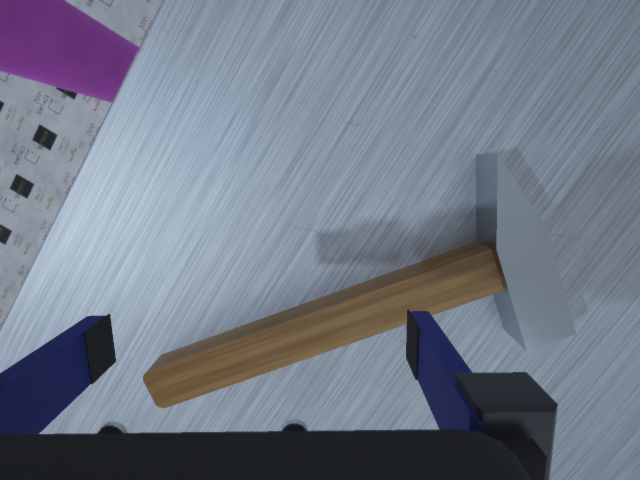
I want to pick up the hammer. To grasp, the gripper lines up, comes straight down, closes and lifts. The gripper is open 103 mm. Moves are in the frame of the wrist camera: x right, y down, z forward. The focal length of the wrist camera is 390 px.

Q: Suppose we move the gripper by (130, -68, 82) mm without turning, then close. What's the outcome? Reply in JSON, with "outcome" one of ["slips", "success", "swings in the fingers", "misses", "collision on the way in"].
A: {"outcome": "swings in the fingers"}
